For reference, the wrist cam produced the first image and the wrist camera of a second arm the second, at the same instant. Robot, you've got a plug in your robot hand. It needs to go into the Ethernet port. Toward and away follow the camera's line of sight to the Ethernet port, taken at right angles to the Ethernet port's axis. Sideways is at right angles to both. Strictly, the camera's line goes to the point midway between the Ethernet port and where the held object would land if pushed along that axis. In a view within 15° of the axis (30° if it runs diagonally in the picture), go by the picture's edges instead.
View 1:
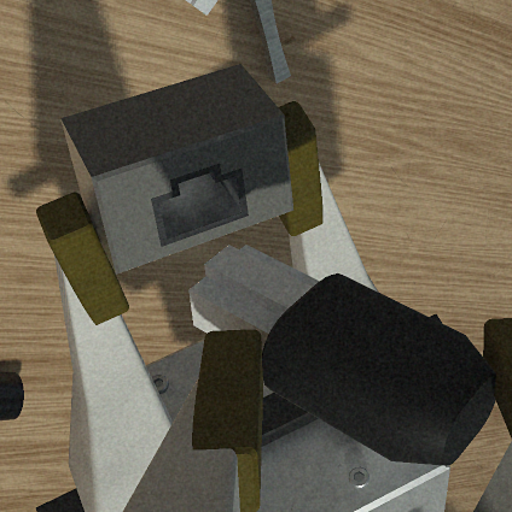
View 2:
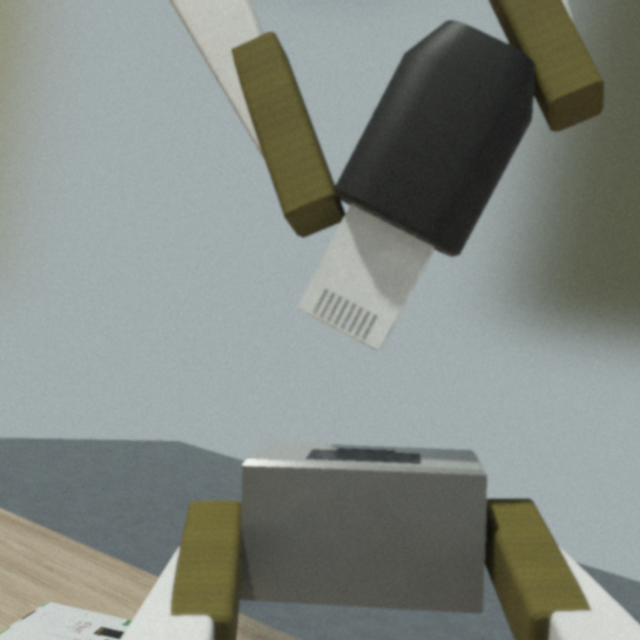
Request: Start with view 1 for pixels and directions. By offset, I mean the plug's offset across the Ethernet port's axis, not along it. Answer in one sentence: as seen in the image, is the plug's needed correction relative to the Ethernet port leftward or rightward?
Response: Its needed correction is rightward.
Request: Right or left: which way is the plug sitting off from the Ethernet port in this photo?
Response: left
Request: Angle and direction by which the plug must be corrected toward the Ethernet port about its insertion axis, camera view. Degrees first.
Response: 3° counterclockwise
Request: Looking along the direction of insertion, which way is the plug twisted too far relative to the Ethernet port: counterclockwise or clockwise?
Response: clockwise
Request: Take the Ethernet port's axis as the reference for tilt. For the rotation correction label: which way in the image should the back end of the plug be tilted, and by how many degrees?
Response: Left, 25°
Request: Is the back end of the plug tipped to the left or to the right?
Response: right
